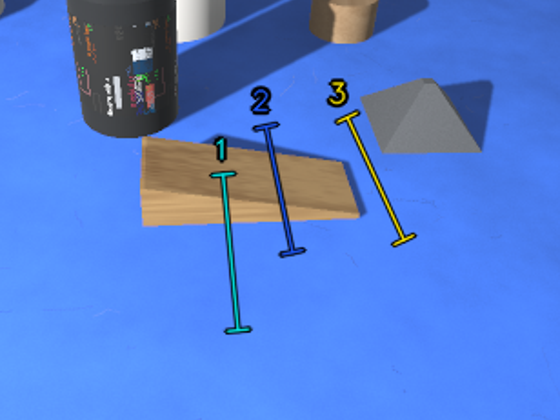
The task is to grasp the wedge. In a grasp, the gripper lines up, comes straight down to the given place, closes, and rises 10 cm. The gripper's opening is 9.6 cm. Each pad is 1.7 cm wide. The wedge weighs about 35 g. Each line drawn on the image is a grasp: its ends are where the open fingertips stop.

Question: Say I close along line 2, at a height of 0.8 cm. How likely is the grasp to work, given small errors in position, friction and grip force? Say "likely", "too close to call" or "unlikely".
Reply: likely
